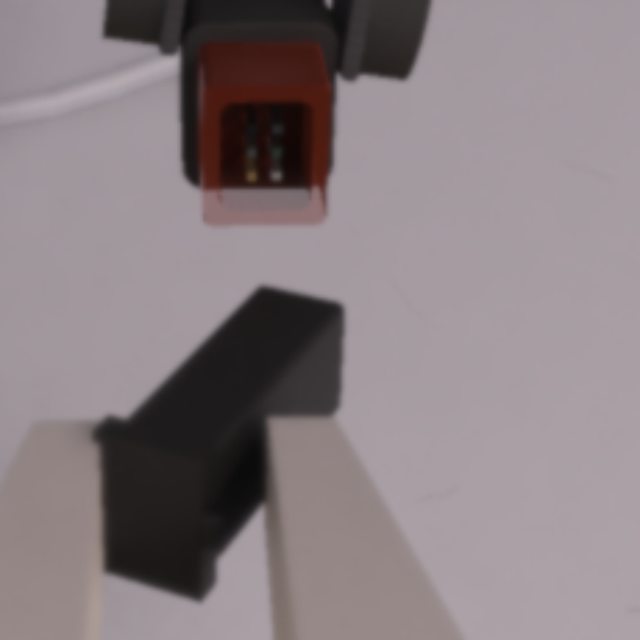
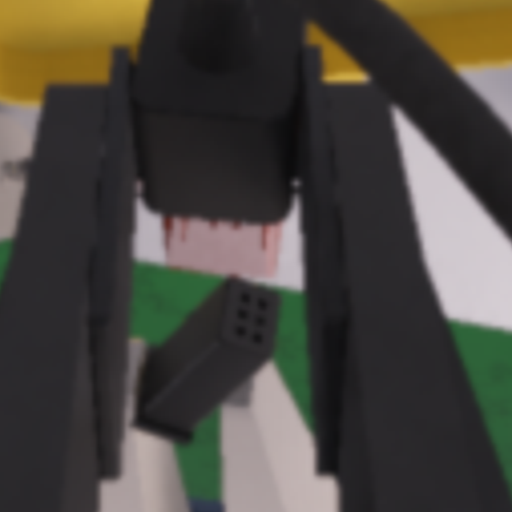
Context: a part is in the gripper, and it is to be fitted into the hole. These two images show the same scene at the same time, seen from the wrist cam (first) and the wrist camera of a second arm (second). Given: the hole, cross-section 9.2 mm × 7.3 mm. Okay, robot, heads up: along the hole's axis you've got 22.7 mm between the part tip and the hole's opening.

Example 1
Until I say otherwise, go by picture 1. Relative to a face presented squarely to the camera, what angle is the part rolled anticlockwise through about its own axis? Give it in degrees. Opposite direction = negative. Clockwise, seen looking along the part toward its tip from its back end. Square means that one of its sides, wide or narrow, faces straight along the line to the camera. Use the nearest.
33.7

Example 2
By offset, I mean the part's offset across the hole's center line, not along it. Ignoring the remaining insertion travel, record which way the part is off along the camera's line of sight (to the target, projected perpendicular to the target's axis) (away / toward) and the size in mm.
Away, 4 mm

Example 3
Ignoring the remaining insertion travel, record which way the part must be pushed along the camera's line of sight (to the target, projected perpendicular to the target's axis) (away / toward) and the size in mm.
Toward, 4 mm

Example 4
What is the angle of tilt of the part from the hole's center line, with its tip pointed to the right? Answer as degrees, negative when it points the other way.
27.4

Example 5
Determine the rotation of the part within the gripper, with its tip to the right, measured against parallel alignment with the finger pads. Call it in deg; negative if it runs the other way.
27.8

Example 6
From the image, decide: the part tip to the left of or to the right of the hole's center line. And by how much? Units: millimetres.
0 mm

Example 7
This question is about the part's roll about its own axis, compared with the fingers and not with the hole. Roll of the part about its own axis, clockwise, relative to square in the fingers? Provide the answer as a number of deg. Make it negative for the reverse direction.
0.0
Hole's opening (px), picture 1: (265, 157)
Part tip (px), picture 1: (300, 346)
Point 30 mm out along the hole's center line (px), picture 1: (293, 350)
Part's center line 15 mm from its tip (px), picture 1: (202, 456)
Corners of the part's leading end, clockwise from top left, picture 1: (257, 281), (347, 301), (342, 410), (255, 388)
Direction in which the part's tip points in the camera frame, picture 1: [0.46, -0.45, 0.77]
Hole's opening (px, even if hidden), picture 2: (229, 219)
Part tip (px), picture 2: (251, 315)
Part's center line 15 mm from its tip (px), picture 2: (191, 373)
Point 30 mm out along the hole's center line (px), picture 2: (237, 383)
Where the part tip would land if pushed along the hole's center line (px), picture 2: (247, 185)
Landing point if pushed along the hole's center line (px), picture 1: (278, 203)

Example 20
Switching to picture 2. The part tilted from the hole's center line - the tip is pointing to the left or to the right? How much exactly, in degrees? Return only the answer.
27.3° right

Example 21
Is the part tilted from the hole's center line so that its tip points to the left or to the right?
Right

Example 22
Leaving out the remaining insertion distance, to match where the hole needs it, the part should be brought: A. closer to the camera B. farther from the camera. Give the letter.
A
